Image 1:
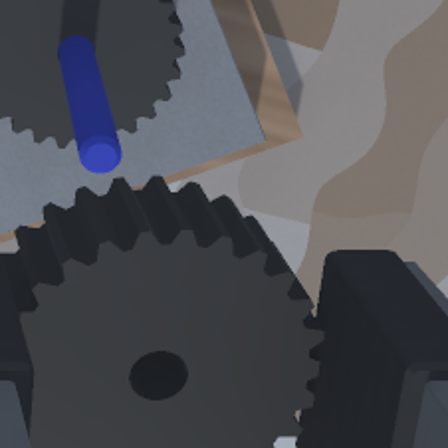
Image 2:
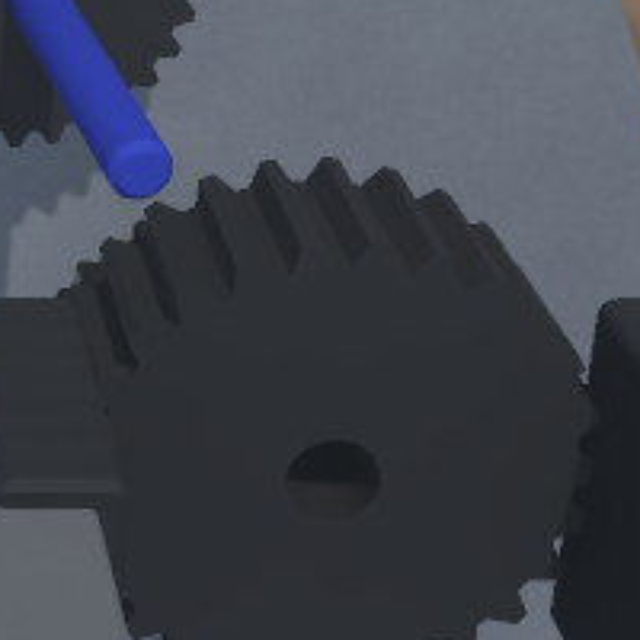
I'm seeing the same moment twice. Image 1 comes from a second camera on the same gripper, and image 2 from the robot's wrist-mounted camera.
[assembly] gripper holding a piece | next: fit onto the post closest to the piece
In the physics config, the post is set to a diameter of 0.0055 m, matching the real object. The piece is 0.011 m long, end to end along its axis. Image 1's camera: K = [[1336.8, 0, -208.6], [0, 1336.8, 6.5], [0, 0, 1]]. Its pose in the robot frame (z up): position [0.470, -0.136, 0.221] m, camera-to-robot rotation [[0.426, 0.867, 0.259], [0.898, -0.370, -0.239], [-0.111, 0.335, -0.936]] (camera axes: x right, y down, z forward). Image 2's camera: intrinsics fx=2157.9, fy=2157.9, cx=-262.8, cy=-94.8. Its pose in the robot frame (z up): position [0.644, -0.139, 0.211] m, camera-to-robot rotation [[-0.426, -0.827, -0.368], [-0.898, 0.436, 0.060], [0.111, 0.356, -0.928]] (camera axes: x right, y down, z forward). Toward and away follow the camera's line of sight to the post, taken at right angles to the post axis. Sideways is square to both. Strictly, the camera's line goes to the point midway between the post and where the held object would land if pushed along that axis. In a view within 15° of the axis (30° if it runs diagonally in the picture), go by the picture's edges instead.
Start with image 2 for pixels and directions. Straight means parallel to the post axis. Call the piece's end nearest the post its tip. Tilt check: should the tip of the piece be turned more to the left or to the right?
left

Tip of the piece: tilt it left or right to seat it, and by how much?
Left by 5°

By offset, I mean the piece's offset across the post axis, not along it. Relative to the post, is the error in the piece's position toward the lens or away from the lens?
Toward the lens

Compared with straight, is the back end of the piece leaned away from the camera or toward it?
Toward the camera
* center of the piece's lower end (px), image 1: (131, 313)
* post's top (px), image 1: (101, 157)
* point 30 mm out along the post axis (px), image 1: (130, 279)
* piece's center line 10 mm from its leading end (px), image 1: (156, 369)
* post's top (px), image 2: (143, 174)
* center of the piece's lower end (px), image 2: (289, 380)
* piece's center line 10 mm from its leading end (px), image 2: (328, 471)
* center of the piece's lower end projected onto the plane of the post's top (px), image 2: (145, 149)
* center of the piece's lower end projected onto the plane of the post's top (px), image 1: (99, 172)

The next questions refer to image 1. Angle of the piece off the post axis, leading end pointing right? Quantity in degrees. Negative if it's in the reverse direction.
-6

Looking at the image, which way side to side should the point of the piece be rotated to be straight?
Right
